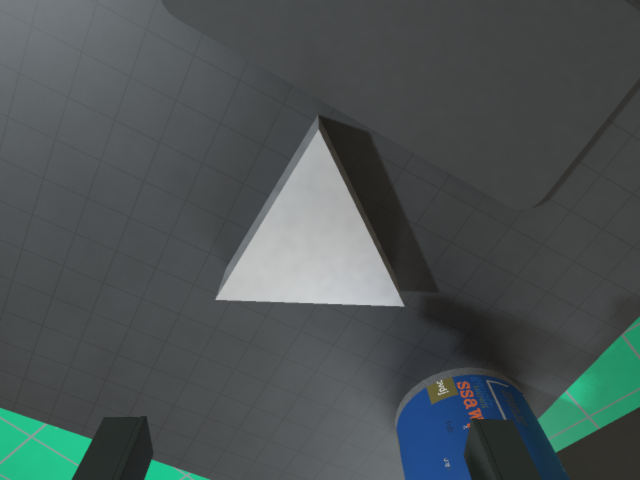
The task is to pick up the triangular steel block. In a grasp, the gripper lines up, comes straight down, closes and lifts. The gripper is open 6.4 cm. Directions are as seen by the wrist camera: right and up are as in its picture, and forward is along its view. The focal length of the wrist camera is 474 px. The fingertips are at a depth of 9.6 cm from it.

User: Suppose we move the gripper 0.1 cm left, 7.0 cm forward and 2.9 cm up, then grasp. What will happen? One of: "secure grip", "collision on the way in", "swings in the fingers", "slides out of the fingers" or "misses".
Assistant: misses

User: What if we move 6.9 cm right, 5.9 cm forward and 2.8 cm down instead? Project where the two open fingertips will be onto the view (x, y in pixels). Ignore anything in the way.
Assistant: (427, 447) and (622, 448)

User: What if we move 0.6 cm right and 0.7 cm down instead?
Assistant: (178, 467) and (494, 469)

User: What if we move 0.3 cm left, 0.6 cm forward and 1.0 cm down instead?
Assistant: (149, 467) and (445, 468)

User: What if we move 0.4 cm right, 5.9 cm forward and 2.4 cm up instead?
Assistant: (228, 285) and (425, 287)

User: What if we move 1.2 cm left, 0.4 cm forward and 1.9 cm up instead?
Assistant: (101, 335) and (406, 338)

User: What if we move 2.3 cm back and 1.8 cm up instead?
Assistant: (97, 377) and (512, 380)
